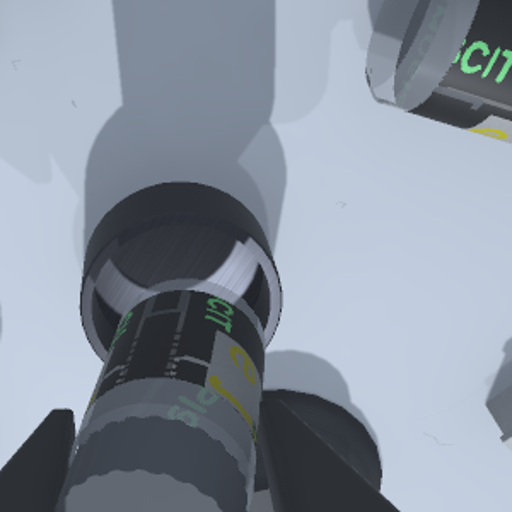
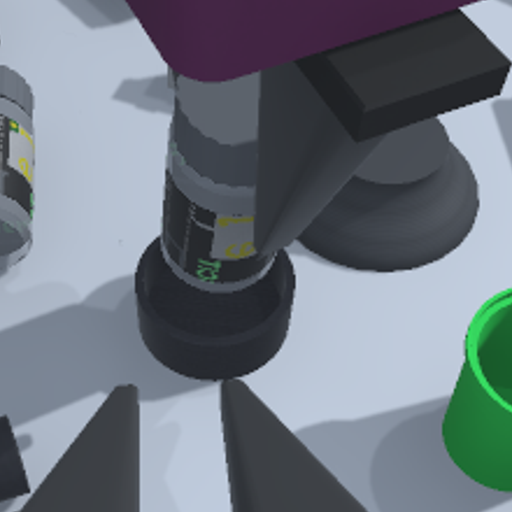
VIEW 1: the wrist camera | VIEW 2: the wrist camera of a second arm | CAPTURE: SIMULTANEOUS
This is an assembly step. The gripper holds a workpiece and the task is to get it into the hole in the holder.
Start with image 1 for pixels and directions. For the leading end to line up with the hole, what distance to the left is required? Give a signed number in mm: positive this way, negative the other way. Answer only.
+1.4
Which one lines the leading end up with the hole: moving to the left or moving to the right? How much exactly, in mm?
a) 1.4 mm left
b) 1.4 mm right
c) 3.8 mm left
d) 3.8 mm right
a
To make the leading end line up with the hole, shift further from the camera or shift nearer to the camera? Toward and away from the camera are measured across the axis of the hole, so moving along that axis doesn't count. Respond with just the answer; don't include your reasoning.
nearer
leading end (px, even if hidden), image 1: (191, 340)
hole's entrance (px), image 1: (180, 308)
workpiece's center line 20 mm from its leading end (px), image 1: (177, 399)
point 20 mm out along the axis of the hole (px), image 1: (185, 361)
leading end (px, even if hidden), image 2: (217, 244)
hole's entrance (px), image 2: (214, 277)
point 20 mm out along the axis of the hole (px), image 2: (216, 224)
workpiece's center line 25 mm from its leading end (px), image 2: (229, 185)
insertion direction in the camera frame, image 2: [0.07, 0.52, 0.85]
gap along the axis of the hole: 10.3 mm
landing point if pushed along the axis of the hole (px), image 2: (217, 271)
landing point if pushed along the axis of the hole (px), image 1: (188, 314)
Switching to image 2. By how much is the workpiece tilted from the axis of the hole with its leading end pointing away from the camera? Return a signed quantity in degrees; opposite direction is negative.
+9
